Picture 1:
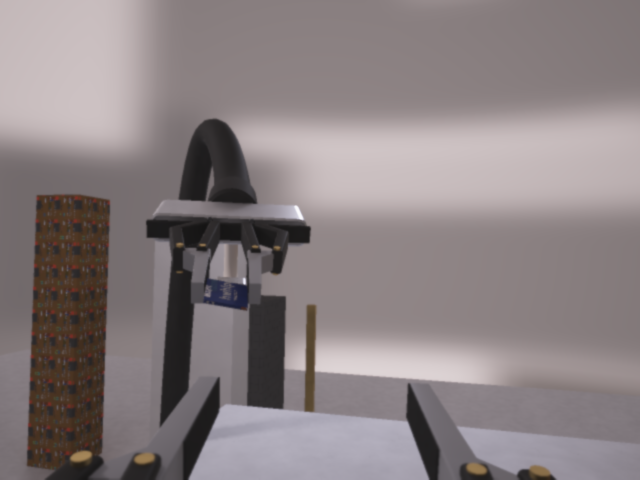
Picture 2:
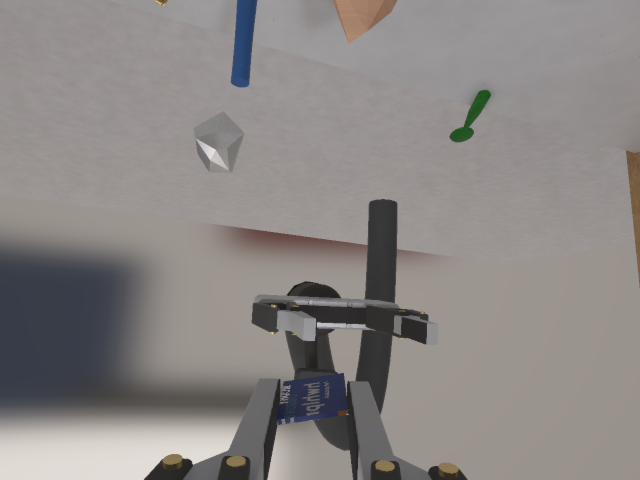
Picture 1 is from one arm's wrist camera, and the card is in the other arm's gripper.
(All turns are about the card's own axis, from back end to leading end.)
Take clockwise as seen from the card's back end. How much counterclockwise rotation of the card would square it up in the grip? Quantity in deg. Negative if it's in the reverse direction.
-10
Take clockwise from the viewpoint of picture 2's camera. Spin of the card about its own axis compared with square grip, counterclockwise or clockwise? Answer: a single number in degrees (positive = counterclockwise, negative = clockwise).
10
